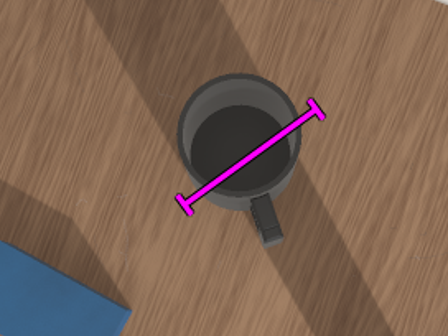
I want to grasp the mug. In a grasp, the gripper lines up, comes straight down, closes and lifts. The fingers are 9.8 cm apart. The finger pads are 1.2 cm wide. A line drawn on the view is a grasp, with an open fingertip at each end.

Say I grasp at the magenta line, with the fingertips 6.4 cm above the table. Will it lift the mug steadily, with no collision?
Yes.
